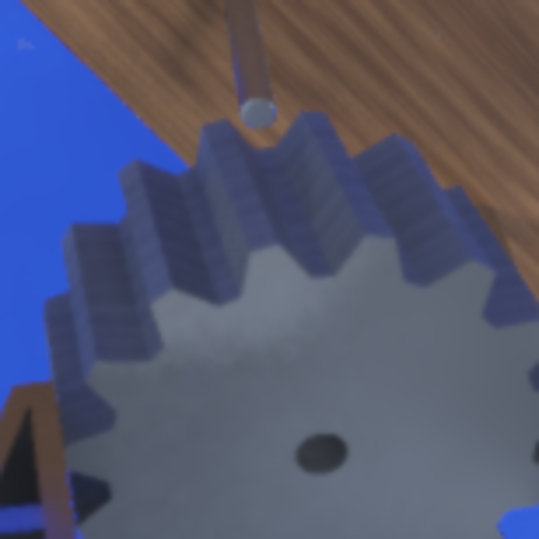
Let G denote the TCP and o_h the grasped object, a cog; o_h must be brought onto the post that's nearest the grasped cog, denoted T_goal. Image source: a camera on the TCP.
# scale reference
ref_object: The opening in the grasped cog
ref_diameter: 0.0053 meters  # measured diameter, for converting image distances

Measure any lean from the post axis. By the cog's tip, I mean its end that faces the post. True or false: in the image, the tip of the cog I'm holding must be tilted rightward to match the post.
True
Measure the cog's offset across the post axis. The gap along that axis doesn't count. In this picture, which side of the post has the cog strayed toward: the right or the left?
It has strayed toward the left.
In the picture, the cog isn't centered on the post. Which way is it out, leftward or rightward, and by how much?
Leftward, 3.0 mm
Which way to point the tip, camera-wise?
Toward the camera.
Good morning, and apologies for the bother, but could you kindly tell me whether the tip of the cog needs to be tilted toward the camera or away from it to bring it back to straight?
Toward
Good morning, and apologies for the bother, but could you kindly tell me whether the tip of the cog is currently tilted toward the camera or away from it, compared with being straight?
Away
